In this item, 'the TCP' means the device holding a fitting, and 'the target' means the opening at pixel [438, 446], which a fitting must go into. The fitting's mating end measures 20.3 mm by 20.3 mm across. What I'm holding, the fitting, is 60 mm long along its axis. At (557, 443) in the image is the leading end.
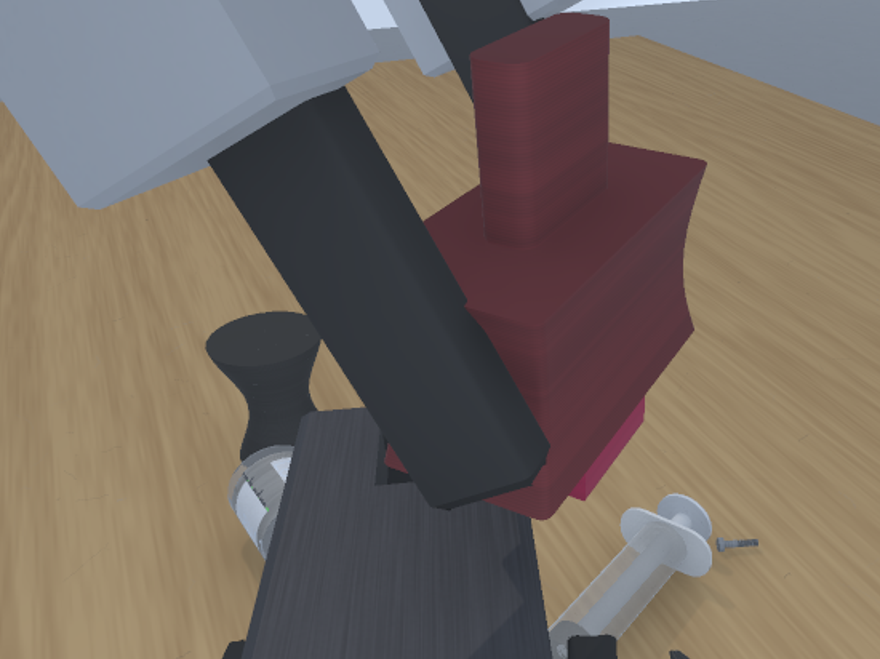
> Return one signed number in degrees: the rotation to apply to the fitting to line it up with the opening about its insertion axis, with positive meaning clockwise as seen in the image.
-36
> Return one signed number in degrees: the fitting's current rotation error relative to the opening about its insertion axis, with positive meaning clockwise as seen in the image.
36
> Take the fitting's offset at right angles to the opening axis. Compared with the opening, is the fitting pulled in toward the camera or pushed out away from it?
Pulled in
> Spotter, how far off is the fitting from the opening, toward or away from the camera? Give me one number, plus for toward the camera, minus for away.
+19.7 mm
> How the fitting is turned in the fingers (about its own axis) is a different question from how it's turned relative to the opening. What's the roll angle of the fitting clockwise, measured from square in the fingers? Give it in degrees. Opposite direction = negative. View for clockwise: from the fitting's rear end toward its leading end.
10
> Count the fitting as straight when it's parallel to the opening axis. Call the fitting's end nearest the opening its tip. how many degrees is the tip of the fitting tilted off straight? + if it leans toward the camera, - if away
-7°
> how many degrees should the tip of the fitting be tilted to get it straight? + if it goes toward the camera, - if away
+7°
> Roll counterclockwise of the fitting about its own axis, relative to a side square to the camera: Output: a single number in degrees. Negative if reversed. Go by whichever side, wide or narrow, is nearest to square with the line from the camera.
-30
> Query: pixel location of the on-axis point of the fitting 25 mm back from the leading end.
(552, 303)
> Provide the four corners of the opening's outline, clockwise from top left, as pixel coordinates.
(380, 421), (493, 411), (501, 473), (374, 485)
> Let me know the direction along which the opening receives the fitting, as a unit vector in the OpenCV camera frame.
[0.00, 0.87, 0.49]
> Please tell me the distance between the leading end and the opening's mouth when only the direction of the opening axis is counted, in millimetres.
10.9 mm
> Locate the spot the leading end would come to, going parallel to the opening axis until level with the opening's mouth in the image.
(559, 500)
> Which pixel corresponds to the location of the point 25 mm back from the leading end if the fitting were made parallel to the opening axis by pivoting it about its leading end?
(551, 294)
